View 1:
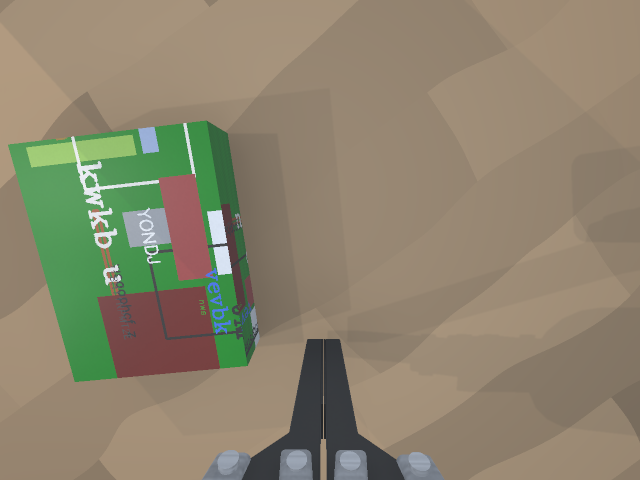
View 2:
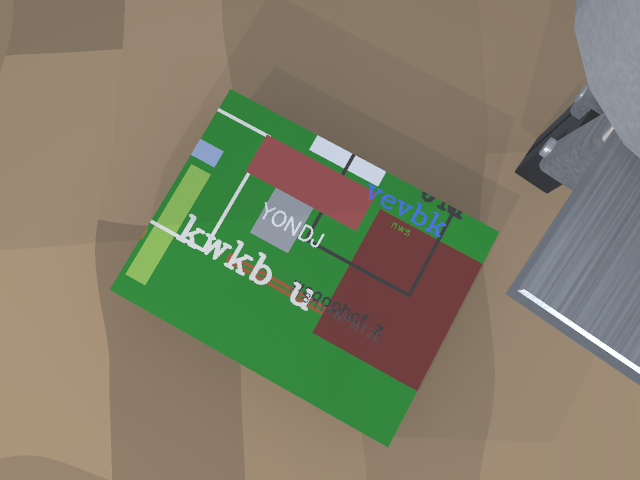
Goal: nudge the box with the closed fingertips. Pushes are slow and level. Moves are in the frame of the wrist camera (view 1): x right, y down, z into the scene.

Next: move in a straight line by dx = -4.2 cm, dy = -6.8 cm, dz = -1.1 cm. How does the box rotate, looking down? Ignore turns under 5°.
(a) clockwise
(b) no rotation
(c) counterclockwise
c

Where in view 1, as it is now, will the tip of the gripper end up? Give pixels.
(214, 186)

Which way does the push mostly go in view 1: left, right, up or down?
up

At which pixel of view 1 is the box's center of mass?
(152, 255)
